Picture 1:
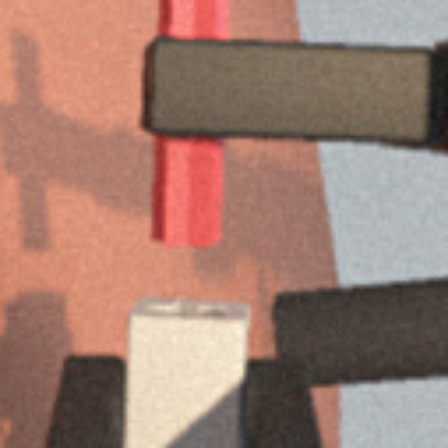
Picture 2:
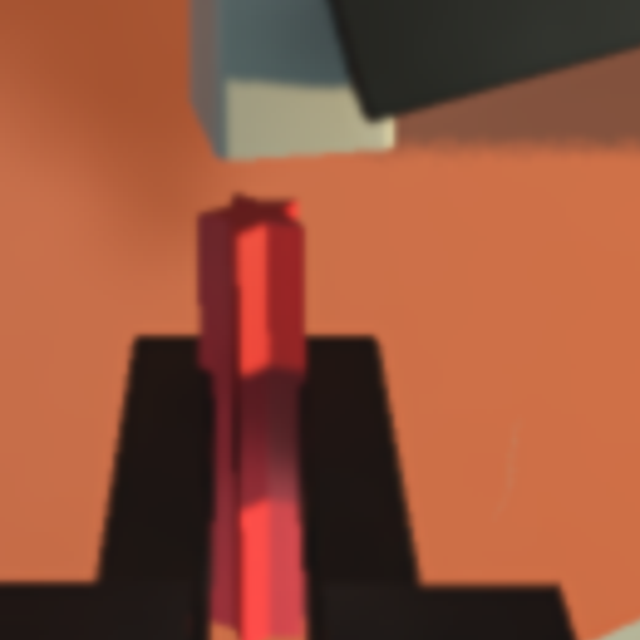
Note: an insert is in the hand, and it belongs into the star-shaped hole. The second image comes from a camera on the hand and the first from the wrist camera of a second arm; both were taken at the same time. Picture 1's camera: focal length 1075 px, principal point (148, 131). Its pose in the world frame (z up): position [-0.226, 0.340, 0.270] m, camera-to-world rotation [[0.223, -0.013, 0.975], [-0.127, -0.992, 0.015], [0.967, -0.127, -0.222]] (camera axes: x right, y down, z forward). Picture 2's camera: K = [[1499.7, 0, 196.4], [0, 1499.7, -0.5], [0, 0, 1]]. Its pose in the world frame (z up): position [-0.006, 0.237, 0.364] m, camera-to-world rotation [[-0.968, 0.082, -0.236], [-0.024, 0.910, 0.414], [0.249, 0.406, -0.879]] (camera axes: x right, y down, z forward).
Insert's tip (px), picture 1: (185, 243)
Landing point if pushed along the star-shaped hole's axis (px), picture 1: (183, 305)
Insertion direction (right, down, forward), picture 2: [-0.02, -0.96, -0.26]
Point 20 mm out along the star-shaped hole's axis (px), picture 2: (287, 297)
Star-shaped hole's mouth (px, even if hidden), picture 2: (287, 122)
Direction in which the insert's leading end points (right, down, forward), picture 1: [-0.03, 1.00, 0.02]
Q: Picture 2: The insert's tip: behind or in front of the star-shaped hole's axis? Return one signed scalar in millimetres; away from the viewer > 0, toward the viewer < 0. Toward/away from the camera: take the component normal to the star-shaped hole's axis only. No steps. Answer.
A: 0.7
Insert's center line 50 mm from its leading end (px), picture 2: (257, 612)
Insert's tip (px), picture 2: (254, 211)
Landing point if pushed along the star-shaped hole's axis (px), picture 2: (253, 120)
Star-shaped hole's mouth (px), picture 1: (190, 309)
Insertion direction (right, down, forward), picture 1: [-0.03, 1.00, 0.02]
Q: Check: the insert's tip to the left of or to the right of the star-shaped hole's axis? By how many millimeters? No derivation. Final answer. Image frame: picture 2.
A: Left, 3.5 mm
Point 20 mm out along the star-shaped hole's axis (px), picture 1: (194, 187)
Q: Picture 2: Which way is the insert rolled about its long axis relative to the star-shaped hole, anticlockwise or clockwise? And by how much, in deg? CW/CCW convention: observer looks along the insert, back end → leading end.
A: Clockwise, 10°
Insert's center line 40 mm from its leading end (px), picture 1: (193, 3)
